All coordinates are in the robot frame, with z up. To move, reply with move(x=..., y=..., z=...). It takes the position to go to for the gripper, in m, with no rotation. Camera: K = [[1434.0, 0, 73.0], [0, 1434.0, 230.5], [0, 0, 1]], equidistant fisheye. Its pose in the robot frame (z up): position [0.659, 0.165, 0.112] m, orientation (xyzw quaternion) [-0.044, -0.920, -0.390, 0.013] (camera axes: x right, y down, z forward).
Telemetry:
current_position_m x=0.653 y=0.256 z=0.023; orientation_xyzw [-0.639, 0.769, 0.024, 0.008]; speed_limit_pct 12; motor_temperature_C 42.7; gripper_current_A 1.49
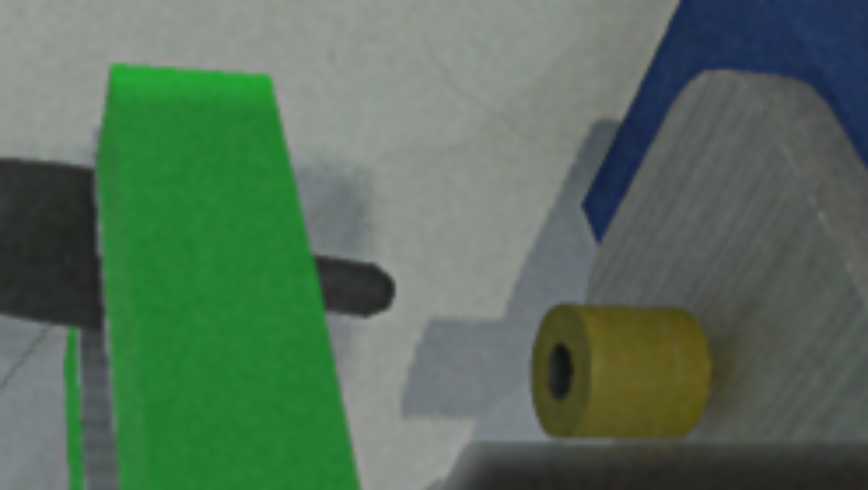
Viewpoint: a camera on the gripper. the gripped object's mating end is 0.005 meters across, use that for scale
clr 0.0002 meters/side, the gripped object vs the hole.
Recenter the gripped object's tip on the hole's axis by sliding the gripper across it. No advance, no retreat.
move(x=0.653, y=0.256, z=0.032)
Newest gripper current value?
1.49 A
